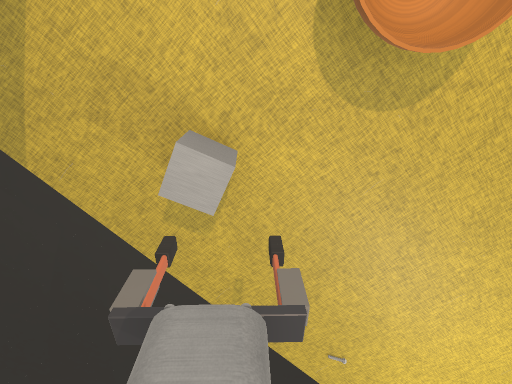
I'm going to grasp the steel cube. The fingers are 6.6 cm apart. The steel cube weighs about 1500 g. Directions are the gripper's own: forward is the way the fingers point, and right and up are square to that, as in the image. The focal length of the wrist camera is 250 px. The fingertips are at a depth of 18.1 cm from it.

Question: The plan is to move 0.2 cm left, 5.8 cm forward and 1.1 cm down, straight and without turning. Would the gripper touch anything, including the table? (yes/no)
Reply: no

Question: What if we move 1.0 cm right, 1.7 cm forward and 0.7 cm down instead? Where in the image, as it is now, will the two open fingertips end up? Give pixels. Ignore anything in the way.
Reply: (196, 237) and (279, 236)

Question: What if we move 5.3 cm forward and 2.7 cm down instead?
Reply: (194, 232) and (263, 232)

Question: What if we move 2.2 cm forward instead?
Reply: (184, 226) and (266, 226)

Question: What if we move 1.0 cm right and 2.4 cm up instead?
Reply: (187, 213) and (283, 213)

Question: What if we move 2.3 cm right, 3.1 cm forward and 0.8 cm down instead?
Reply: (215, 228) and (292, 228)

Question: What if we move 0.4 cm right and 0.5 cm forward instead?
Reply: (183, 238) and (272, 238)

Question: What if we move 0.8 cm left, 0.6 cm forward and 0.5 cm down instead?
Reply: (169, 243) and (257, 242)

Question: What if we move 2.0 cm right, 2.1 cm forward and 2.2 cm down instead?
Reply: (210, 249) and (289, 248)
